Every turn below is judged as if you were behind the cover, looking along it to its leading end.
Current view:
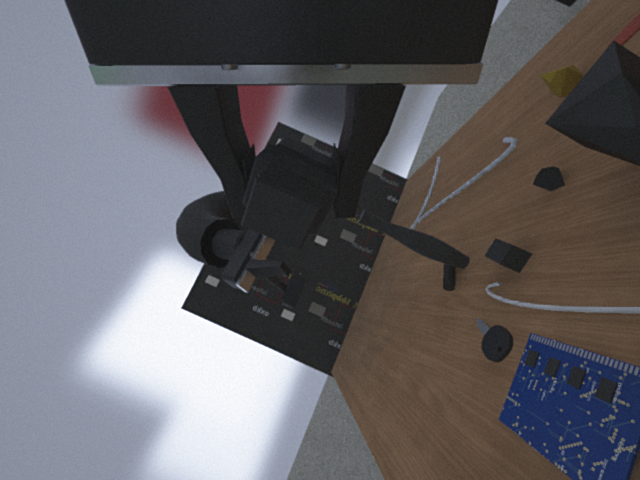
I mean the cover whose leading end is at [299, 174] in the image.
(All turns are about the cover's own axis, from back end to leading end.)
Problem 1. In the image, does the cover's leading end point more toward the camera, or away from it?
away
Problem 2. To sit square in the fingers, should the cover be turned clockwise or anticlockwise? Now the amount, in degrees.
anticlockwise, 23.0°
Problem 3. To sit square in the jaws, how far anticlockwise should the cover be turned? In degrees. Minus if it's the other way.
+23.0
